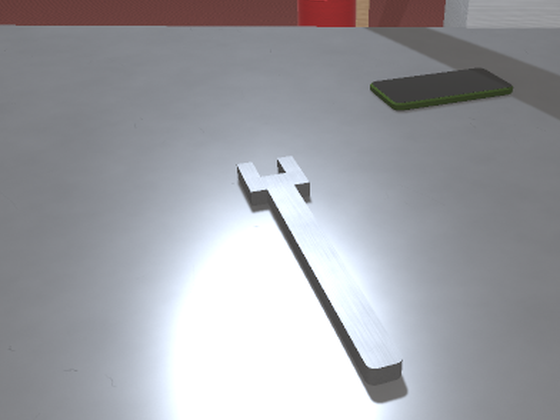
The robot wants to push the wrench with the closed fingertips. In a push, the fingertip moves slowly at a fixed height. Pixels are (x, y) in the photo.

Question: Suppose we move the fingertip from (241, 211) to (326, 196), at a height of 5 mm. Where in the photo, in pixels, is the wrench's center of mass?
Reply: (307, 238)

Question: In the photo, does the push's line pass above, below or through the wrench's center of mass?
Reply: Above it

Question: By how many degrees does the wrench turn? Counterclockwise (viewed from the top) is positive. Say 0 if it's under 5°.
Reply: -24
